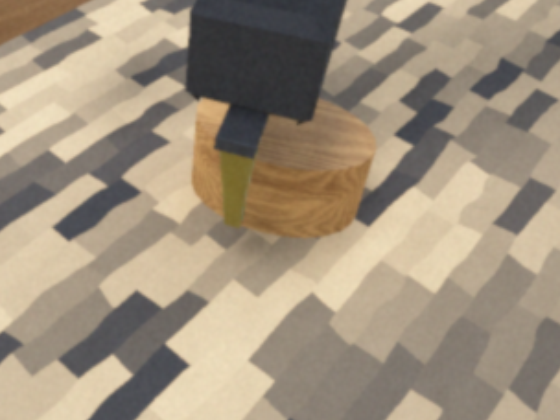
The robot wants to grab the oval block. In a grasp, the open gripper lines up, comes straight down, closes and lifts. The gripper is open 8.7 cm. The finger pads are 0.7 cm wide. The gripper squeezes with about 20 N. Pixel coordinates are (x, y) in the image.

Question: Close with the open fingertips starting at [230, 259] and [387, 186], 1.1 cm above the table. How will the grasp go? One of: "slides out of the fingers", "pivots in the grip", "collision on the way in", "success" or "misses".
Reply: slides out of the fingers
